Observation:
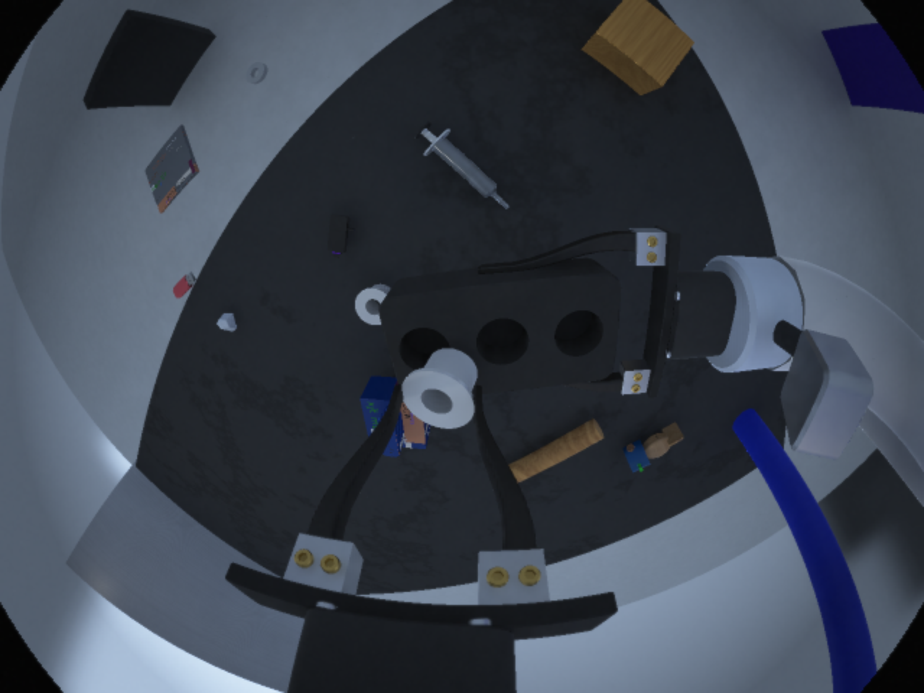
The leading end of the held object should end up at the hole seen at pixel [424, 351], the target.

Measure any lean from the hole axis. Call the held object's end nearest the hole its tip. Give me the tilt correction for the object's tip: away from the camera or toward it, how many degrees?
Away from the camera, 7°

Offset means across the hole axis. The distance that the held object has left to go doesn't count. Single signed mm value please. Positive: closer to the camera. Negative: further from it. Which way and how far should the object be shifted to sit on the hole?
6

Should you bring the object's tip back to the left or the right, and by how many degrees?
The left, 14°

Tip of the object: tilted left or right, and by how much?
Right by 14°

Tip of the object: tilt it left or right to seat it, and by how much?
Left by 14°

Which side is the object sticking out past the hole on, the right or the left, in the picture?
right

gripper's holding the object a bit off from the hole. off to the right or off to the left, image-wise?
to the right

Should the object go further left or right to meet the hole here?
left
